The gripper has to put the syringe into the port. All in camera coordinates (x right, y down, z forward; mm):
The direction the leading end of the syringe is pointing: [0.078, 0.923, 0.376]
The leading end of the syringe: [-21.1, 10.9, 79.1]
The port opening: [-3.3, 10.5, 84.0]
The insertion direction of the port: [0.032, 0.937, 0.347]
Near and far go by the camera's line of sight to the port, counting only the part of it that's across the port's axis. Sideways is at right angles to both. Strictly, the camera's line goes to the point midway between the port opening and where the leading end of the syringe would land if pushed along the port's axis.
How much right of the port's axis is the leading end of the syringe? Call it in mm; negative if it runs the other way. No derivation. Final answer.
-18.3

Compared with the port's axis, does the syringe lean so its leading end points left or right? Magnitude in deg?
3° right

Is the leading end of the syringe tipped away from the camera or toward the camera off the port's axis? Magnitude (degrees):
1° away

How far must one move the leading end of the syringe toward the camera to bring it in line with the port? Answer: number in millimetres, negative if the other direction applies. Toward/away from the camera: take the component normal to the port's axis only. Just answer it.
-1.4
